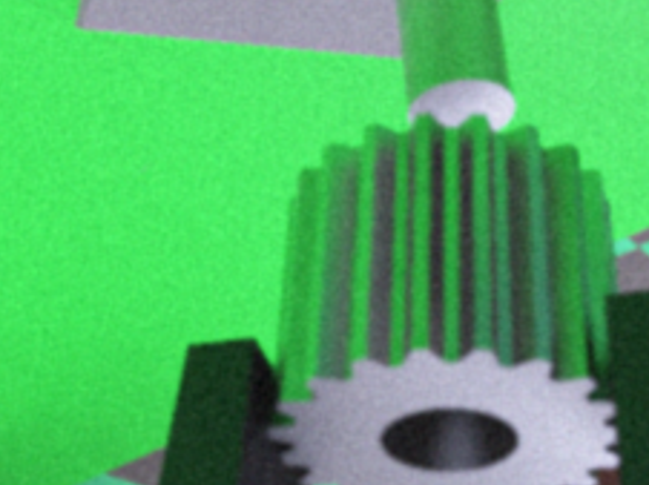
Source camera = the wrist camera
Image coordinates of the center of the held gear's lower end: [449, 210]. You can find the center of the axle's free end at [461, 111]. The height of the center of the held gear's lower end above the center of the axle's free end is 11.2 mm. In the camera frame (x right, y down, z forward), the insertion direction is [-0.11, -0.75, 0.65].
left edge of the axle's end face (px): [408, 118]
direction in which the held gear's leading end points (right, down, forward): [0.00, -0.71, 0.71]
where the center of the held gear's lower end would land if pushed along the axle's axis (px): [435, 94]
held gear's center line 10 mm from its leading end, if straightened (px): [464, 326]
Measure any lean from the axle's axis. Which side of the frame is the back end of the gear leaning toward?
Left
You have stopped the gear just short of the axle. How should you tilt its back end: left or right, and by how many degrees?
Right, 6°
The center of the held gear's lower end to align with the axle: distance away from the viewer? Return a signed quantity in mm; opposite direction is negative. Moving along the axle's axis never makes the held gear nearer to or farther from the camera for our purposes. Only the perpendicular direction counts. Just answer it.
3.1
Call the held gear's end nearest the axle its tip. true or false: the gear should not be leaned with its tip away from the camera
true
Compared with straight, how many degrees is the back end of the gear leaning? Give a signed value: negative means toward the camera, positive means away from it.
-5°
